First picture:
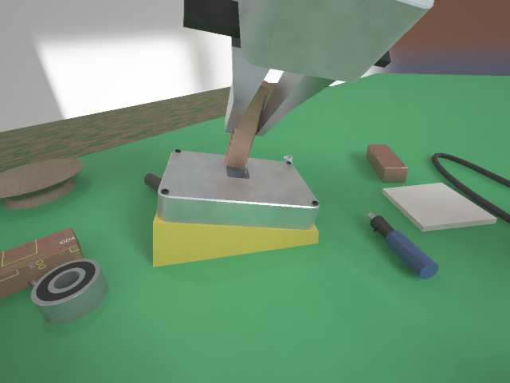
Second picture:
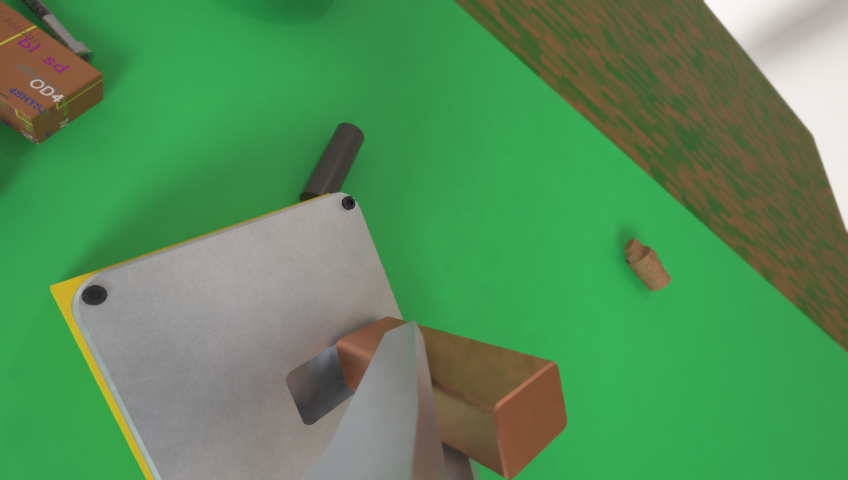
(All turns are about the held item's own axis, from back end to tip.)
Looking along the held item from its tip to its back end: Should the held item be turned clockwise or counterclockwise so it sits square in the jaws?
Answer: Clockwise
